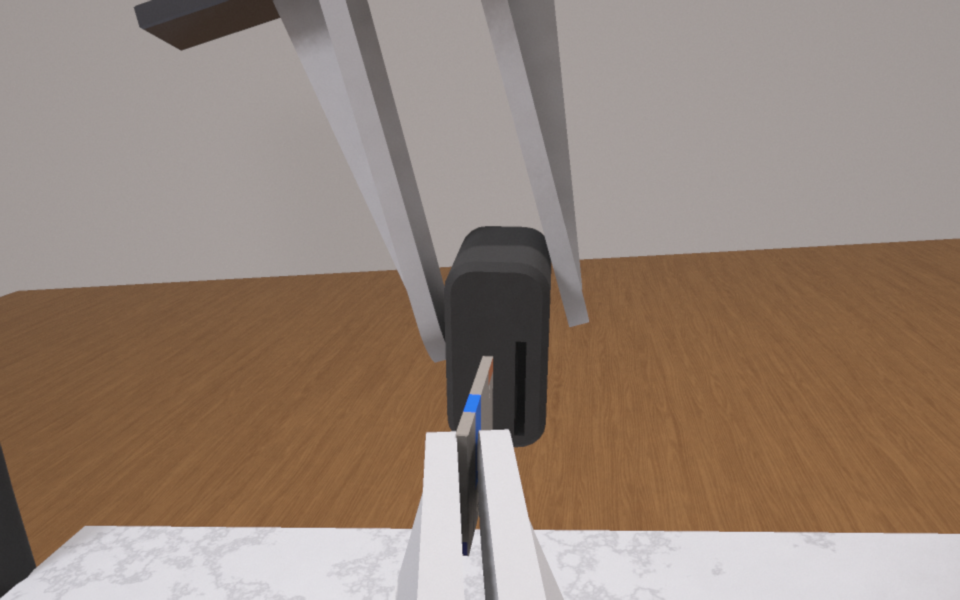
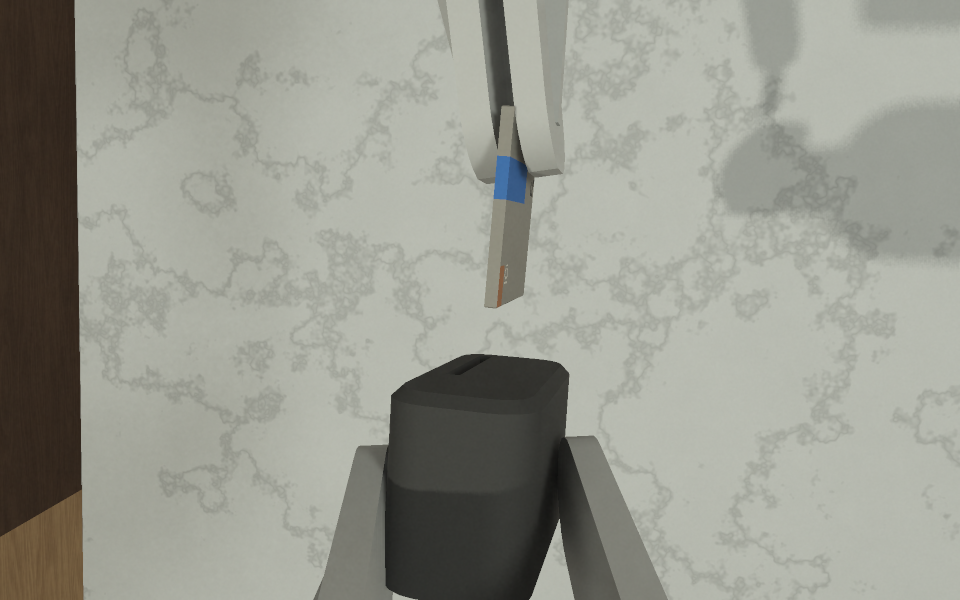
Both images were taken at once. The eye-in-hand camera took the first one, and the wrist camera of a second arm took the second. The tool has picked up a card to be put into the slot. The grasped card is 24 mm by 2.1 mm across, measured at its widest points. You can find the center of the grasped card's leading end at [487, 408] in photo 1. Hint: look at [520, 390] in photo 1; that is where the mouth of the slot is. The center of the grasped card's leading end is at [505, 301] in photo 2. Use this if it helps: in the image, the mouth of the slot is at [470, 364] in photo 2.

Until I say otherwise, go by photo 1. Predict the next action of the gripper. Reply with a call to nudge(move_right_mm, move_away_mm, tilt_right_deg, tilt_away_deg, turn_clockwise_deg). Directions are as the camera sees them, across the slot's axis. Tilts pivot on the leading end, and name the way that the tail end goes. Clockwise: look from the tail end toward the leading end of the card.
nudge(6.4, 1.4, 2, 2, 0)

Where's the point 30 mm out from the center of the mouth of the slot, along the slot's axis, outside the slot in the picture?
[511, 468]

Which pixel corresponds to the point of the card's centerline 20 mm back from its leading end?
[473, 459]

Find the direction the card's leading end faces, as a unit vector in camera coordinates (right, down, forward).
[0.14, -0.33, 0.93]

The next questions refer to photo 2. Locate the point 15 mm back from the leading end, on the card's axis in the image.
[513, 216]

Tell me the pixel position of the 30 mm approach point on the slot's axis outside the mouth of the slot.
[480, 201]

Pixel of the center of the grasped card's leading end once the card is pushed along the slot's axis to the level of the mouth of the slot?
[501, 369]

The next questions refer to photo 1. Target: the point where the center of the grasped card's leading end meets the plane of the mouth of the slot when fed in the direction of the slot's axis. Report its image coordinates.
[492, 380]
